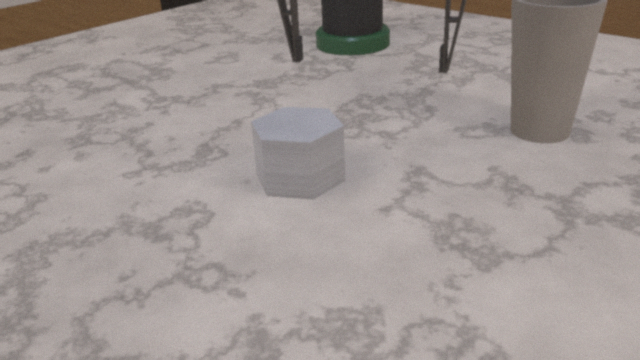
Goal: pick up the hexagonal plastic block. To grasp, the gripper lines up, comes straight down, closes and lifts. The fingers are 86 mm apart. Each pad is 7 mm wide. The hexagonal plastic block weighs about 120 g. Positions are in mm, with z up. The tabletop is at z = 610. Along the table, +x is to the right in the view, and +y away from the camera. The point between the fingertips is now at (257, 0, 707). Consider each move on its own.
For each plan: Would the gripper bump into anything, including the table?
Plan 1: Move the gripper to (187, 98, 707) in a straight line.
No.
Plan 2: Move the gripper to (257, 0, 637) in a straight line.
Yes.
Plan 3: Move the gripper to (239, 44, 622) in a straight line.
Yes.
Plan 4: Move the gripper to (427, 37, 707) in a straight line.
No.
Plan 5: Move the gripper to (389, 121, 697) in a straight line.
Yes.
